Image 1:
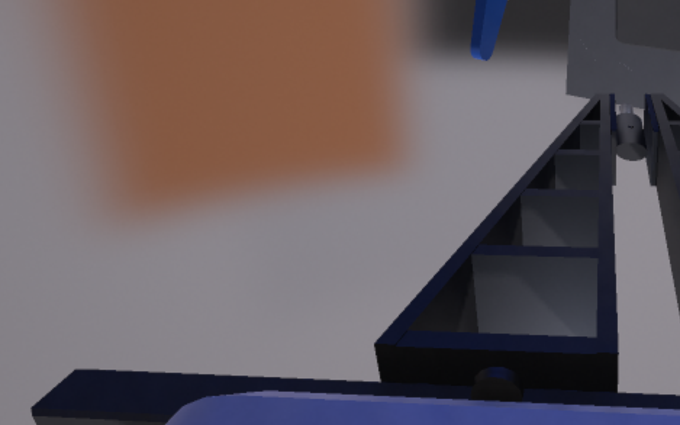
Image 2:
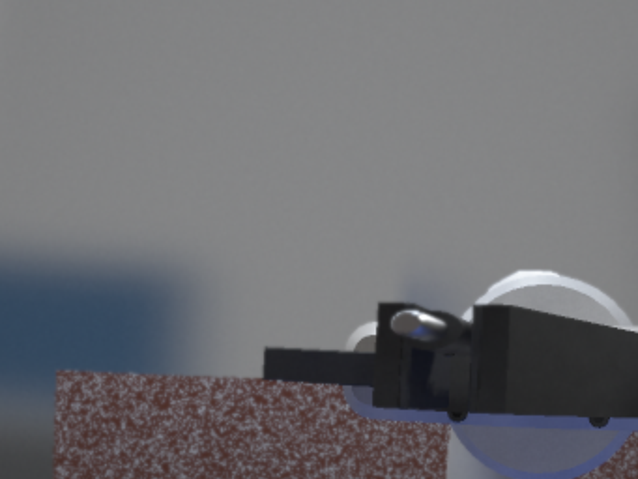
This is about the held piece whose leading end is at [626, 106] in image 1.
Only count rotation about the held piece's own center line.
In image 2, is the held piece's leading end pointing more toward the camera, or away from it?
toward
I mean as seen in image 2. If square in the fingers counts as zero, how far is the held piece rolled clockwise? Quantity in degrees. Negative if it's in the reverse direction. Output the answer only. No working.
-6
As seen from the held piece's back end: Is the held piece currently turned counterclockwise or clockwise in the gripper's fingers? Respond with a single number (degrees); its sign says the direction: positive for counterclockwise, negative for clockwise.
-6
